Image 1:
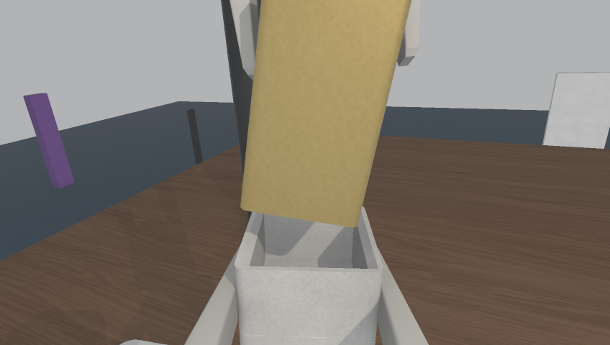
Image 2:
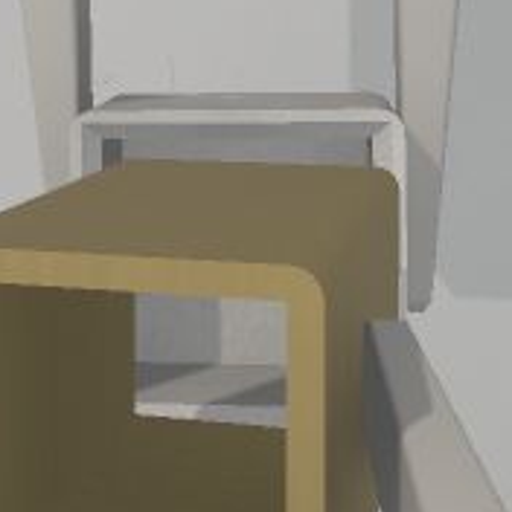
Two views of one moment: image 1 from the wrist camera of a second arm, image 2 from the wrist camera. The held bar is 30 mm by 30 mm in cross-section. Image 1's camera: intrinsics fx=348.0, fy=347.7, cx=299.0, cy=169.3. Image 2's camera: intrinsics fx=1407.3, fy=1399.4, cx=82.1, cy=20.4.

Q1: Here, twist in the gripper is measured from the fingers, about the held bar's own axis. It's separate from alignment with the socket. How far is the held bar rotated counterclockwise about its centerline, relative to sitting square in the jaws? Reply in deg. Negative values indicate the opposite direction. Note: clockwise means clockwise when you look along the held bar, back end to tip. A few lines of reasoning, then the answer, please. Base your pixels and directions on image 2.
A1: Across its tip, its midline runs from [113, 296] to [399, 315]
Square in the fingers, that would run from [113, 296] to [399, 315]
So it's rolled about 0°
Final answer: 0

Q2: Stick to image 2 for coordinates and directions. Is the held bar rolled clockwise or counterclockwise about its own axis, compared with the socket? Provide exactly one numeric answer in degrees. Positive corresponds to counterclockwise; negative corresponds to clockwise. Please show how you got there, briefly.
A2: Across its tip, its midline runs from [113, 296] to [399, 315]
Matched to the socket, that would run from [113, 298] to [399, 312]
So it's rolled about 1° clockwise
Final answer: -1

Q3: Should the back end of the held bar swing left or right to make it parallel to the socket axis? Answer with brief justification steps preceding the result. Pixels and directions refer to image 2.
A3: Tip at [252, 305]
50 mm back along its center line: [116, 456]
If it were straight, that would be at [220, 465]
The difference has a component of 104.7 px left
At about 14.32 px/mm, that's 104.7 / 14.32 = 7.3 mm
Its back end leans asin(7.3 / 50) = 8° that way, so its tip points right
Final answer: right

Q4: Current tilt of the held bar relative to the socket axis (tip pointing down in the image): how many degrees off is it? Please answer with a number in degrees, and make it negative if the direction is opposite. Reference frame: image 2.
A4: 0

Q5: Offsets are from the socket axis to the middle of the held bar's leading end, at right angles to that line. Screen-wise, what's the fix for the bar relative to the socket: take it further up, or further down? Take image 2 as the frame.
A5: Take it further up on the screen.

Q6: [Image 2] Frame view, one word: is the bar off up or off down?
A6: down

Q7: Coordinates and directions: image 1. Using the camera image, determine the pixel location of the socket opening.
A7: [308, 231]

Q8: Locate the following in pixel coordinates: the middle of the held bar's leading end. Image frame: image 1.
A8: [301, 194]

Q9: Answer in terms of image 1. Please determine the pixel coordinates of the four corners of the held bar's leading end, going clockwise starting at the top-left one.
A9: [258, 167], [348, 182], [358, 228], [238, 209]

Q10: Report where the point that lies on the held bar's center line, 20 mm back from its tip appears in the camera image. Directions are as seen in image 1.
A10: [312, 126]

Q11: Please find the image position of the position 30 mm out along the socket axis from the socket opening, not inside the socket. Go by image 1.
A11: [310, 133]

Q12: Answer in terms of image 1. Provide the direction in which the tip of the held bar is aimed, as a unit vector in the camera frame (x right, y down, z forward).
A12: [-0.15, 0.92, 0.35]

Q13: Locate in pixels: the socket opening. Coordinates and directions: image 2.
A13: [236, 275]

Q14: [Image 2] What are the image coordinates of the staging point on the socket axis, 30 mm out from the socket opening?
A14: [218, 341]

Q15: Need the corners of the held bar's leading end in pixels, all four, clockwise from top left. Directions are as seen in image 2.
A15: [113, 157], [399, 167], [398, 461], [114, 434]

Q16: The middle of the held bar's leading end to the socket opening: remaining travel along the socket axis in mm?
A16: 11.9 mm

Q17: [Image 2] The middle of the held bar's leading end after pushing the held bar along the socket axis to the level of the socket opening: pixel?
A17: [256, 281]

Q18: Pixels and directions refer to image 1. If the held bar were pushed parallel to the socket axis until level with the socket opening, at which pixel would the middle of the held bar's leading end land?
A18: [301, 230]

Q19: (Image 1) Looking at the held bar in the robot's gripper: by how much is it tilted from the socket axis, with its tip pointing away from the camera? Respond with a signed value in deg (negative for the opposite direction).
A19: 0

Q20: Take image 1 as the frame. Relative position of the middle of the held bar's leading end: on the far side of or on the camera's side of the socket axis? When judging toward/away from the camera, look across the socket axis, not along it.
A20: far side
